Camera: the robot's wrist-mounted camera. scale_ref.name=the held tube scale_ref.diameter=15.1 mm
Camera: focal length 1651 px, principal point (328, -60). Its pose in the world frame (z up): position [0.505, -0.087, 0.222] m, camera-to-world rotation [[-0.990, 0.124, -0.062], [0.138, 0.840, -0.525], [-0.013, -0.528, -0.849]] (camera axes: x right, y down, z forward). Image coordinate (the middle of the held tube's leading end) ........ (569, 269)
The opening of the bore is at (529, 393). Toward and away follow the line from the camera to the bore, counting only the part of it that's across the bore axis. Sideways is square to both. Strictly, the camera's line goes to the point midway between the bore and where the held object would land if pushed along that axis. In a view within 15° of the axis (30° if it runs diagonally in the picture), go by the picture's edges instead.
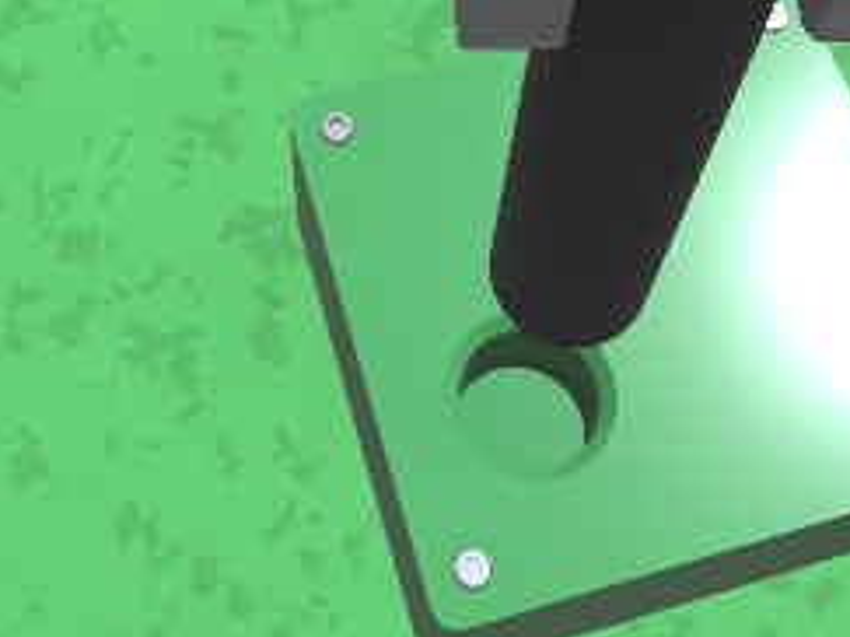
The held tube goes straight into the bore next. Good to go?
Yes. It's lined up and straight, so slide it straight in.

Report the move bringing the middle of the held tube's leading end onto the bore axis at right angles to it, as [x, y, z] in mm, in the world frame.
[-0.1, -0.5, 0.0]

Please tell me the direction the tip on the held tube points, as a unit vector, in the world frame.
[0.00, 0.00, -1.00]

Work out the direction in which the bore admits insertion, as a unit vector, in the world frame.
[0.00, 0.00, -1.00]
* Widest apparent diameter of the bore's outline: 147 px
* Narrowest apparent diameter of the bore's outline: 137 px
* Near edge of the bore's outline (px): (509, 461)
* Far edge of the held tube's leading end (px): (590, 199)
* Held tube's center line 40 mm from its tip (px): (630, 72)
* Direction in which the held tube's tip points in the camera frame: [0.01, 0.53, 0.85]
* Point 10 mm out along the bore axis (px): (538, 366)
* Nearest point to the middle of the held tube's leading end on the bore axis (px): (569, 264)
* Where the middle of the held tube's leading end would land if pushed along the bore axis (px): (529, 398)
